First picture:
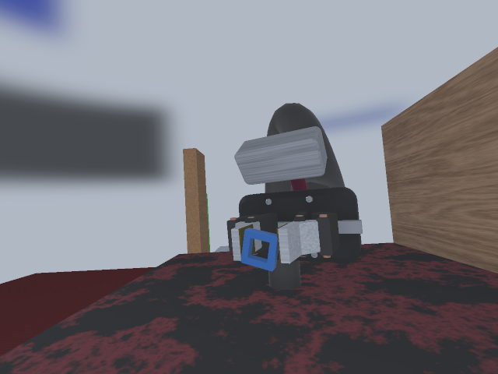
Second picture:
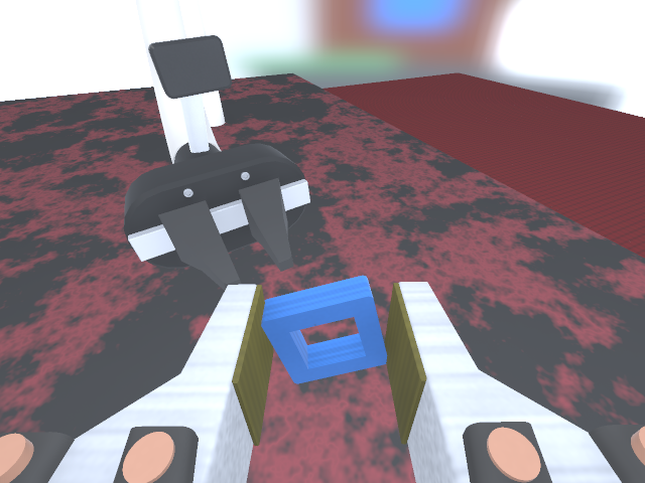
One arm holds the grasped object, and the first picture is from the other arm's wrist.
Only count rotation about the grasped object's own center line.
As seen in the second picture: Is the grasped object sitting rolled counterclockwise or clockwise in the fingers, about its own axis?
counterclockwise
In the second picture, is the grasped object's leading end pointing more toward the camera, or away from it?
away
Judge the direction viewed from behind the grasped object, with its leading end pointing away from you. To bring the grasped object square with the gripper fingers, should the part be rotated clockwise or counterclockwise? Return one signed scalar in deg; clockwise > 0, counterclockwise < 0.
14
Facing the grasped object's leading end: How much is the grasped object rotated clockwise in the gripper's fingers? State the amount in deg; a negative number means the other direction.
14
